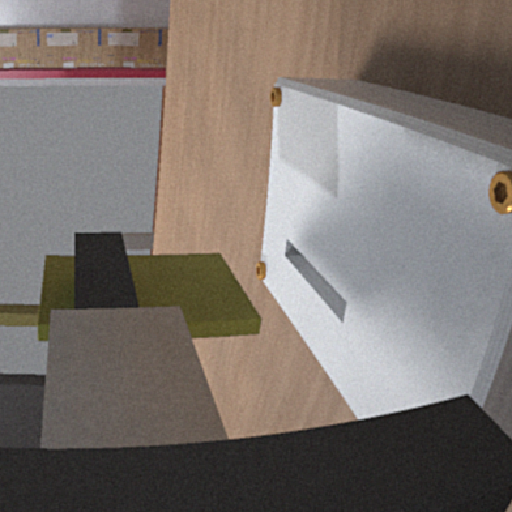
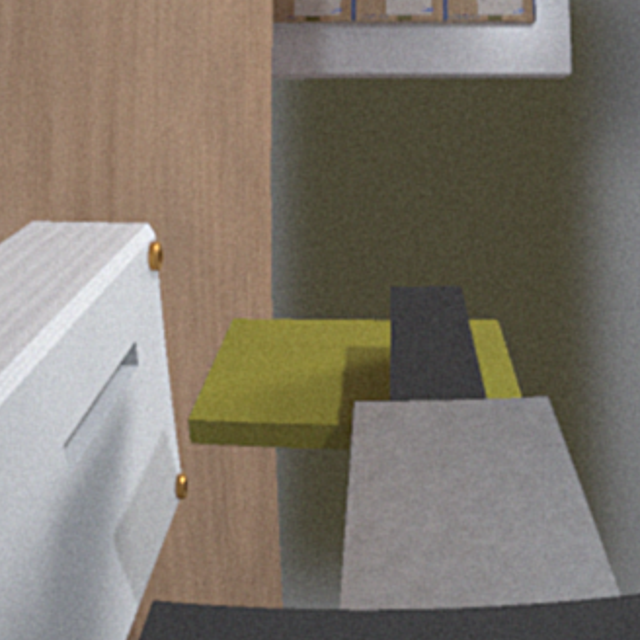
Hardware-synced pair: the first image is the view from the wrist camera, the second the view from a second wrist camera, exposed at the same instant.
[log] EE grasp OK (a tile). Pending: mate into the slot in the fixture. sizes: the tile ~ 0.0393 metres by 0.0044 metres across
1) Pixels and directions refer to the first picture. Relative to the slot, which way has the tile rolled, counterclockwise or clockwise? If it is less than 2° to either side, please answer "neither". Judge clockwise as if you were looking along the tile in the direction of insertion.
neither
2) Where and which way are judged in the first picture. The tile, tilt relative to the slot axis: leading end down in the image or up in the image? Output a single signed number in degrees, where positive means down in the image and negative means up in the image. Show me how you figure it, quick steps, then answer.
Leading end at (238, 289)
50 mm back along its center line: (44, 293)
If it were straight, that would be at (44, 294)
The difference has a component of 1.5 px up in the image
At about 3.92 px/mm, that's 1.5 / 3.92 = 0.4 mm
Its back end leans asin(0.4 / 50) = 0° that way
=> 0
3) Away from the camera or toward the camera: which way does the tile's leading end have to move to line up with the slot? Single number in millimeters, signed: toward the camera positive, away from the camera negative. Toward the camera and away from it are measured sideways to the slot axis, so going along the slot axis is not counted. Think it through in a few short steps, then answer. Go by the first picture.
The first picture: leading end at (238, 289), slot at (312, 276)
The second picture: leading end at (213, 373), slot at (105, 400)
Let g be the gap along the axis, d the offset away from the first picture's camera, and s the offset downward in the first picture
s ≈ 2.0 mm
In the first picture it looks 19.5 mm out along the axis: 0.91 g + 0.41 d = 19.5
In the second picture it looks -5.6 mm across the axis (down is positive): -0.83 d - 0.56 s = -5.6
Solving: g = 19.0 mm, d = 5.4 mm
=> 5.4
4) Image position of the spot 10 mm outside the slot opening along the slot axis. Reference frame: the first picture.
(277, 279)
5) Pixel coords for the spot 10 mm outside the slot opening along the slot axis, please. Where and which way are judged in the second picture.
(160, 404)
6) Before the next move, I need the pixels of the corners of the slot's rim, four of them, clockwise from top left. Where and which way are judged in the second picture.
(135, 340), (138, 366), (69, 476), (63, 445)
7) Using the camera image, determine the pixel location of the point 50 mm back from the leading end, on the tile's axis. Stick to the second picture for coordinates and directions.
(506, 376)
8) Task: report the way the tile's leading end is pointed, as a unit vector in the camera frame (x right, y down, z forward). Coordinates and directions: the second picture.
[-1.00, 0.00, -0.01]
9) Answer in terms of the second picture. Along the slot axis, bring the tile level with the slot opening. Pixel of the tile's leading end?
(109, 369)
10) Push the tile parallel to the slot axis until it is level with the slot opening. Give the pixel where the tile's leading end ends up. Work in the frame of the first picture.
(304, 284)
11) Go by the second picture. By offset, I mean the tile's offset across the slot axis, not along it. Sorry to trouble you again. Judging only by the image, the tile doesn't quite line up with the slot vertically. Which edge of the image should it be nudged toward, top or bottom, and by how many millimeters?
Bottom, 5.6 mm
